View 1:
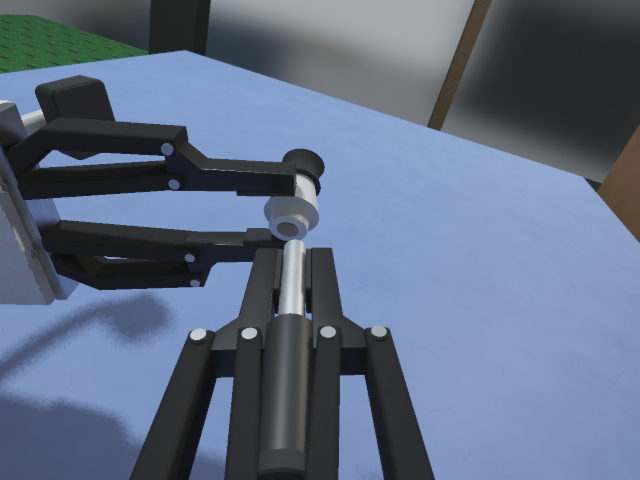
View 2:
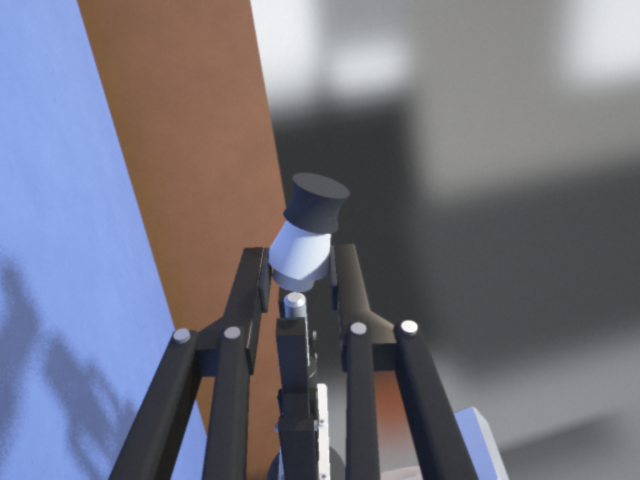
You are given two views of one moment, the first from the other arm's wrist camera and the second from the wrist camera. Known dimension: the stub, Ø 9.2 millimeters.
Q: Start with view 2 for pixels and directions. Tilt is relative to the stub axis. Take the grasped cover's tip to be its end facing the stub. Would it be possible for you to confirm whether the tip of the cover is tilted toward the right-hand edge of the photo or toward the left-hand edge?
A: It is tilted toward the left-hand edge.
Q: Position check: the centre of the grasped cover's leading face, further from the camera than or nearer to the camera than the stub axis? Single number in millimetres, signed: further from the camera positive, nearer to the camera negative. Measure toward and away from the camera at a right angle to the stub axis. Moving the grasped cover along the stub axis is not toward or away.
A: -3.6
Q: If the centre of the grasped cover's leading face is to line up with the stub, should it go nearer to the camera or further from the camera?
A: Further
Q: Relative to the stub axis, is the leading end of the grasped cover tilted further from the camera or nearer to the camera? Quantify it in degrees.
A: Nearer, 8°
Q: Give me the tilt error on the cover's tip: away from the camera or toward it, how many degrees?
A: Toward the camera, 8°
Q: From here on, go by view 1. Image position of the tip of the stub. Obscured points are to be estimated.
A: (295, 246)
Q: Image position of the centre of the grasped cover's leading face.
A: (287, 229)
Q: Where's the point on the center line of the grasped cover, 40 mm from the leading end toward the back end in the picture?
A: (302, 168)
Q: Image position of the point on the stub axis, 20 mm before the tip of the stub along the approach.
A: (296, 221)
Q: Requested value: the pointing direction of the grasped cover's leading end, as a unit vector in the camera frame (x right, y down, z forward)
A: [-0.14, 0.77, -0.62]
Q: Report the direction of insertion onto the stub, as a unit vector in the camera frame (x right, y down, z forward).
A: [0.02, 0.55, -0.83]
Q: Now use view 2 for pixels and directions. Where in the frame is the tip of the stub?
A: (294, 296)
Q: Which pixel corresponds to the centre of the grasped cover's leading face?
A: (292, 279)
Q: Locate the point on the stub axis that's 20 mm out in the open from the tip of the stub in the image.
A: (291, 261)
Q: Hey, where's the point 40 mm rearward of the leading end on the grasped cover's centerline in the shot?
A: (319, 190)
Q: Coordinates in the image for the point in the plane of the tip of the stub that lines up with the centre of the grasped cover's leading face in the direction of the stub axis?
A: (294, 302)
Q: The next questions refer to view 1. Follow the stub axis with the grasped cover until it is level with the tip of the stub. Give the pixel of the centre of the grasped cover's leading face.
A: (286, 246)
